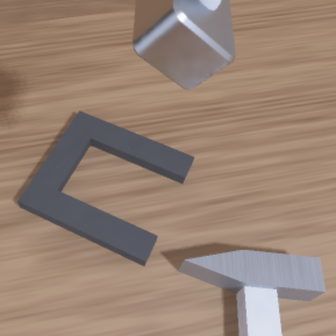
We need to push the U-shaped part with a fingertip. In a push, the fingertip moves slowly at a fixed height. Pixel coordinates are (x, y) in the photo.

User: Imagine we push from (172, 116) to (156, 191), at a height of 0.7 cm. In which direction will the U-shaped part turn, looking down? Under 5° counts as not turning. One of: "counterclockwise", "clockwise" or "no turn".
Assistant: clockwise
